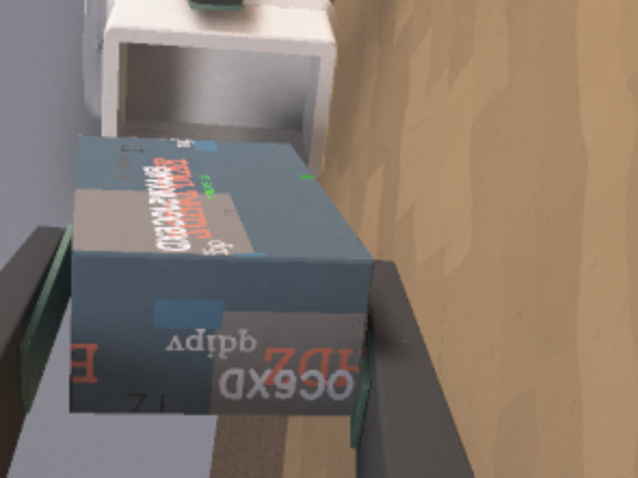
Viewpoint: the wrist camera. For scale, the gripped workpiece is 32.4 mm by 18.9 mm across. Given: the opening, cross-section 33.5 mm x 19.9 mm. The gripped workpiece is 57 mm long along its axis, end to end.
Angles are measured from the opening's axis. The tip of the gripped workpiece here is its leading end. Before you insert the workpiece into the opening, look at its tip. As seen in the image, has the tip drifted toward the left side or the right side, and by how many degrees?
The left side, 6 degrees

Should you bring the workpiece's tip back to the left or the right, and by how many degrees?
The right, 6°

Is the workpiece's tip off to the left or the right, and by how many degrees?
The left, 6°

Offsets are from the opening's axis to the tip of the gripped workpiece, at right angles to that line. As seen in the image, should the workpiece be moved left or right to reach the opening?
Right

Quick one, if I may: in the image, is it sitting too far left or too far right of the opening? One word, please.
left

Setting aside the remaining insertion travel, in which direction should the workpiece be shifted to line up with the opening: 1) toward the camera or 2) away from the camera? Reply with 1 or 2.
1

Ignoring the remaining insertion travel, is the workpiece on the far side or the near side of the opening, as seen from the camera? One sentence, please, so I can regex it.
It is on the far side.

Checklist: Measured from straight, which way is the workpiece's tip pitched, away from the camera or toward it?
The tip is pitched 8° away from the camera.

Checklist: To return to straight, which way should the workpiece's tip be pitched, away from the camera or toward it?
The tip should be pitched 8° toward the camera.
